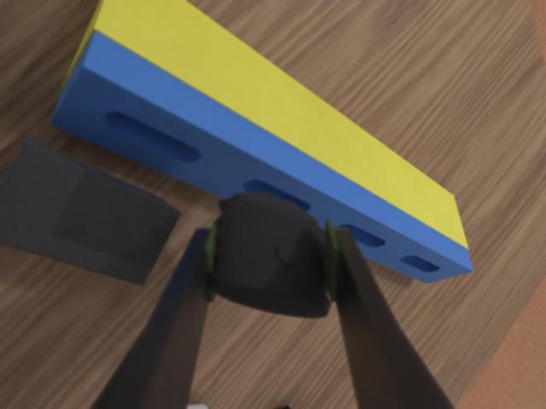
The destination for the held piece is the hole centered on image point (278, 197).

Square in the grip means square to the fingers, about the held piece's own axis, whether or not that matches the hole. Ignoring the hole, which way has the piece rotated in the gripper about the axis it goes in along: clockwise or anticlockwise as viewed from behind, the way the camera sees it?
clockwise
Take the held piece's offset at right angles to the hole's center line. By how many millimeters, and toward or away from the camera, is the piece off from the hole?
16.8 mm toward the camera.
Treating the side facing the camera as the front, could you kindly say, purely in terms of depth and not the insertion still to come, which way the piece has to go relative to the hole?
Toward the back
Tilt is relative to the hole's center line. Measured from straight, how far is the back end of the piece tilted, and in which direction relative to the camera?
6.6°, toward the camera
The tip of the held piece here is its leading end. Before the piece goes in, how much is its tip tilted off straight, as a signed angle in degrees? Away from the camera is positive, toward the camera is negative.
+6.6°
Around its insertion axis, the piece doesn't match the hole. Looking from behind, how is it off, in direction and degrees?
Counter-clockwise by 11.3°
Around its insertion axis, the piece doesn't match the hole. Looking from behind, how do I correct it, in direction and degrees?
Clockwise by 11.3°
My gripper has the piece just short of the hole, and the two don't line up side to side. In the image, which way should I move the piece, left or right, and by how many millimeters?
Right, 0.7 mm
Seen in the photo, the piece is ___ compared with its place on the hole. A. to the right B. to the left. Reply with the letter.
B
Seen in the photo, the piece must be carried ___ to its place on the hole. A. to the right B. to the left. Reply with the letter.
A
